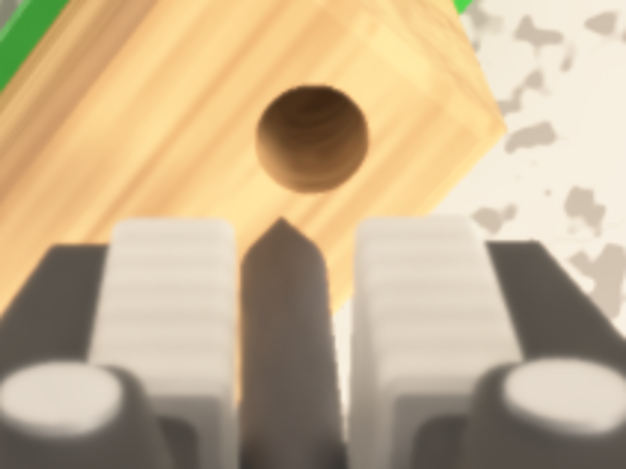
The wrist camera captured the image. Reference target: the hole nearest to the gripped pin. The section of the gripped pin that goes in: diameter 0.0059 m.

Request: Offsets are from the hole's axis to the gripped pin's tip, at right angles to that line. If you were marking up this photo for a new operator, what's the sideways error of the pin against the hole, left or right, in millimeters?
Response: Left, 2.8 mm
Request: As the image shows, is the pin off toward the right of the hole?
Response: No
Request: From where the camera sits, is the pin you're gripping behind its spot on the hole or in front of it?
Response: Behind
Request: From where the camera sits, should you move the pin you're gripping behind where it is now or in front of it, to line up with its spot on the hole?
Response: In front
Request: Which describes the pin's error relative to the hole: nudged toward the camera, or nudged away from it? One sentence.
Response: It's nudged away from the camera.
